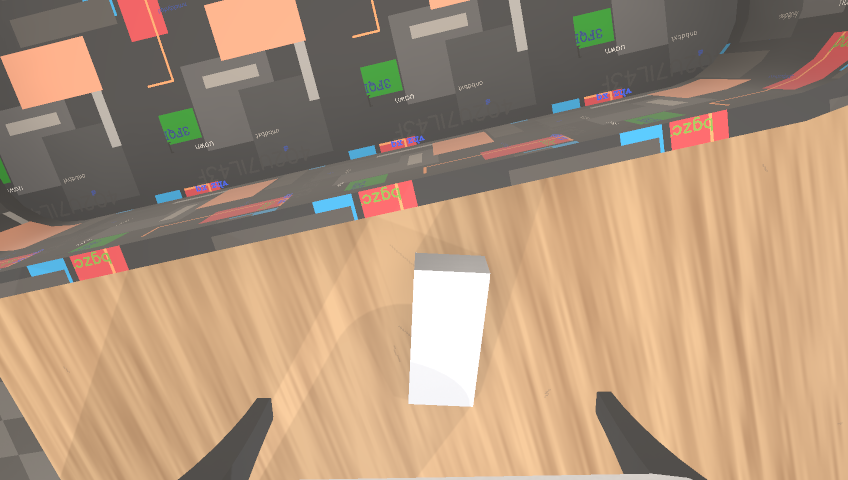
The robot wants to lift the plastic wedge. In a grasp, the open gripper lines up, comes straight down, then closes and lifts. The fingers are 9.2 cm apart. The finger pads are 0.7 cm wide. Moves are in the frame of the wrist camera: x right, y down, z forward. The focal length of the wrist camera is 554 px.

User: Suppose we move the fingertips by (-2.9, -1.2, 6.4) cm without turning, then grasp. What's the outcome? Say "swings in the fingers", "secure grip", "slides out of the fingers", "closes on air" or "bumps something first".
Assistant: bumps something first

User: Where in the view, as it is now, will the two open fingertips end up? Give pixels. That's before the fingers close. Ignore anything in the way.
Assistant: (243, 328) and (474, 324)

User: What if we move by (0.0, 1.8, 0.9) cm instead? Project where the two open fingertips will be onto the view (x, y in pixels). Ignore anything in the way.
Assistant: (280, 457) and (586, 452)

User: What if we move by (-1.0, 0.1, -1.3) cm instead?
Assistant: (219, 426) and (571, 419)

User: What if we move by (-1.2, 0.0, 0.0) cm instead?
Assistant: (229, 407) and (552, 401)

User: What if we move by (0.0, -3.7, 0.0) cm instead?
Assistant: (272, 278) and (596, 271)

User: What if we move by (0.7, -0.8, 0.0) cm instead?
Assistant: (298, 380) and (622, 374)
